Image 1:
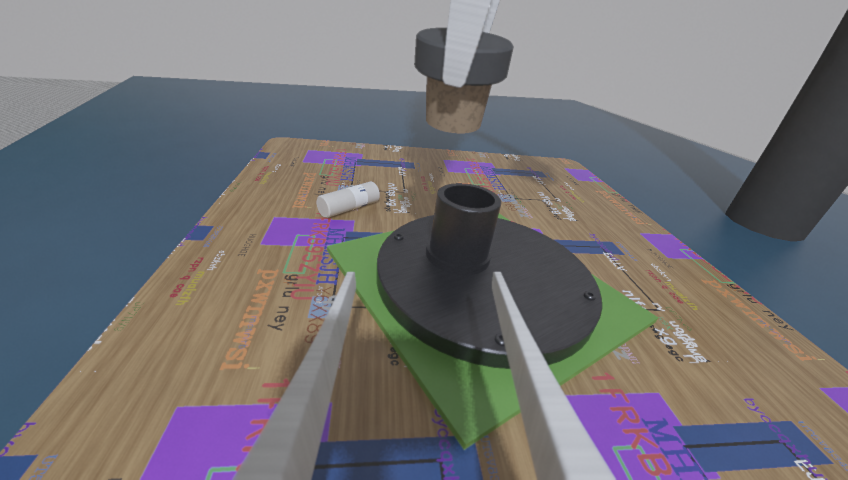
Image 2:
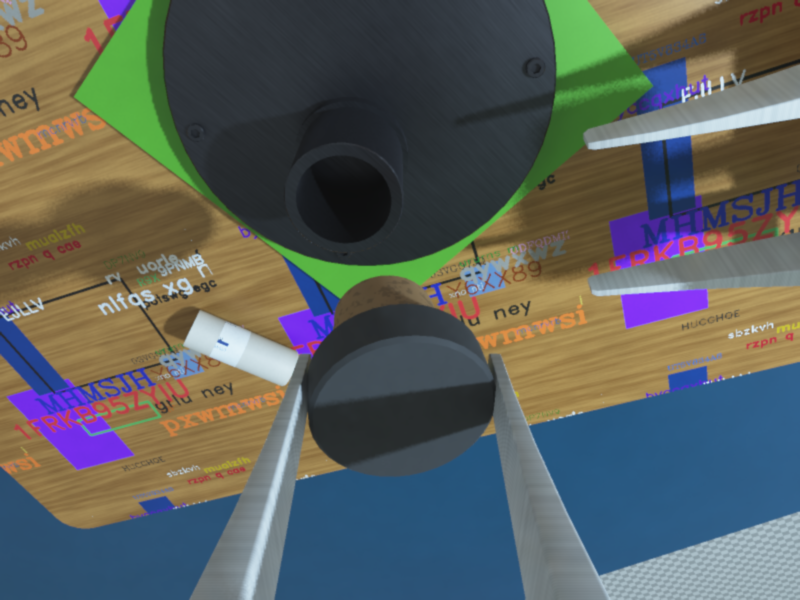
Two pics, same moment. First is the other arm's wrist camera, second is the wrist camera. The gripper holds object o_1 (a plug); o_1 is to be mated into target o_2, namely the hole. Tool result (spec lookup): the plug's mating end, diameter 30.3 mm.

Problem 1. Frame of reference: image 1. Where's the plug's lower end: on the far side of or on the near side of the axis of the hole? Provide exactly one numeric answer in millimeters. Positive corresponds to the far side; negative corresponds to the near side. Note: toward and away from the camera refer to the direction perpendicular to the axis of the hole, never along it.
-12.4

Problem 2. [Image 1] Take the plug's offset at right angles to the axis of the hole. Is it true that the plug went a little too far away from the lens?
No

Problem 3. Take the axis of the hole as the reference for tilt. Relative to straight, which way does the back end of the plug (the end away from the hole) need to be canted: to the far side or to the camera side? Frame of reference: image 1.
Far side
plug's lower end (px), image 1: x=453, y=121
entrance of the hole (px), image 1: x=469, y=196
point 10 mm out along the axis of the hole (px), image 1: x=472, y=180
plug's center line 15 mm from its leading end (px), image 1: x=457, y=90
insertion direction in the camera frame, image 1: [-0.11, 0.84, 0.53]
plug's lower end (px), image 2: x=384, y=318
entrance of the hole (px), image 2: x=343, y=201
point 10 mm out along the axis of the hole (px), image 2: x=341, y=215
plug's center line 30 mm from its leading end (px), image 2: x=400, y=393
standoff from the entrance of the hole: 43.9 mm
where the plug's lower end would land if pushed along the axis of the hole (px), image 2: x=386, y=241
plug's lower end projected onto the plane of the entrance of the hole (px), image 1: x=441, y=200
